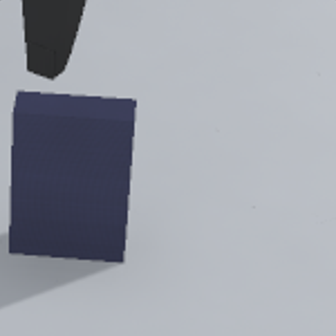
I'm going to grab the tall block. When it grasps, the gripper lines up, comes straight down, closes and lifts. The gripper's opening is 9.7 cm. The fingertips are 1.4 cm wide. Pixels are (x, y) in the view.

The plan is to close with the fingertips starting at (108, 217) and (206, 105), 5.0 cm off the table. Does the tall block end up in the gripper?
No
